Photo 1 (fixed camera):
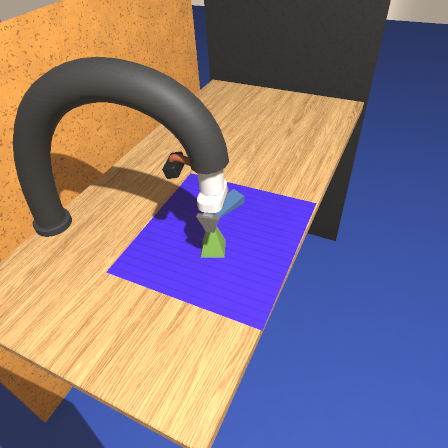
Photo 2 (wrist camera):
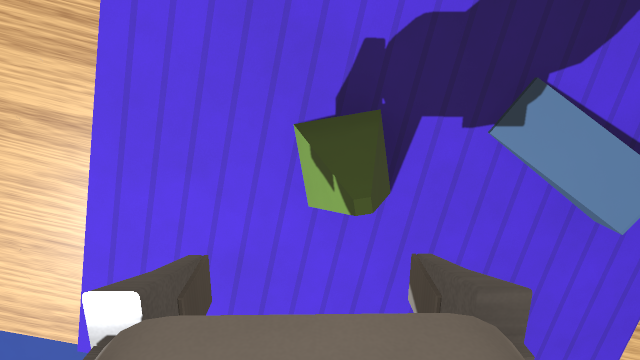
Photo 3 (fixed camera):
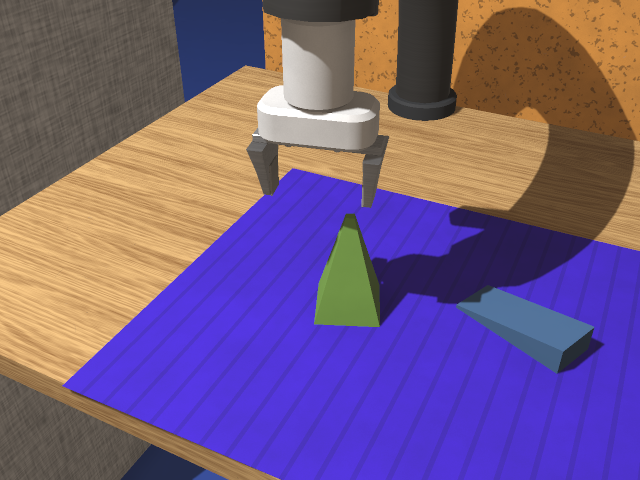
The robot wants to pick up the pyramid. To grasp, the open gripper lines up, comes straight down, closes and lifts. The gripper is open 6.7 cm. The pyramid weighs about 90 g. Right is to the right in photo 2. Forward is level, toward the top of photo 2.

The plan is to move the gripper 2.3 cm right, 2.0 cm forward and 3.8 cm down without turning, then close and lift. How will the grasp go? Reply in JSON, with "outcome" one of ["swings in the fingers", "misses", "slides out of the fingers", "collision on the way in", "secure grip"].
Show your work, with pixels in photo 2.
Open fingertips: (286, 188) and (443, 187)
Their height above the table: 7.7 cm
Way in: clear.
The fingers overlap it by 1.3 cm from their tips.
Width at the pads: 1.5 cm
Once gripped, the pads press on it about 15° from head-on.
Weight: about 90 g
Center of mass: (347, 168), 0.1 cm horizontally from the middle of where it's gripped
The pads can hold that.
Answer: {"outcome": "secure grip"}
